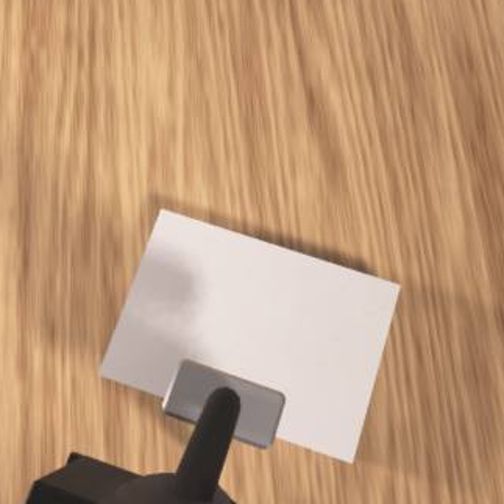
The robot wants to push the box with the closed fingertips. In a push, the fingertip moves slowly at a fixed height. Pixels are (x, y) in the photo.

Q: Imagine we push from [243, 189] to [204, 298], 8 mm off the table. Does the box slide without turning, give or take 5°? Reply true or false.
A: false
